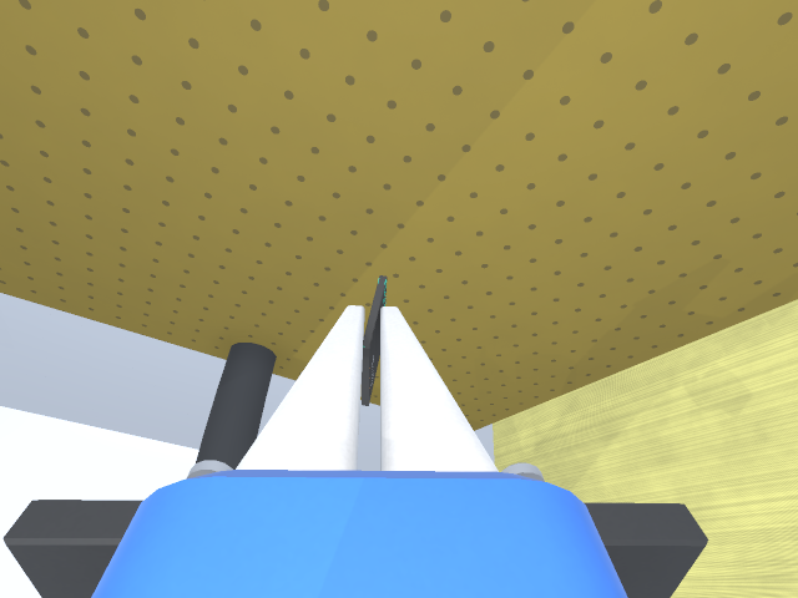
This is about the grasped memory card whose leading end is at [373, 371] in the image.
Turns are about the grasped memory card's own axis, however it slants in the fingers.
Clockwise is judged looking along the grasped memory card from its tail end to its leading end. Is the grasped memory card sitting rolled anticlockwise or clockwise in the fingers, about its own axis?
Clockwise

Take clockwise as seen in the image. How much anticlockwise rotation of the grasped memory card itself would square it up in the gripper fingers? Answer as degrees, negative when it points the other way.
10

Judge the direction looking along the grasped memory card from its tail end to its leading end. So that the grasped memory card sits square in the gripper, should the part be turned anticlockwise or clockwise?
Anticlockwise
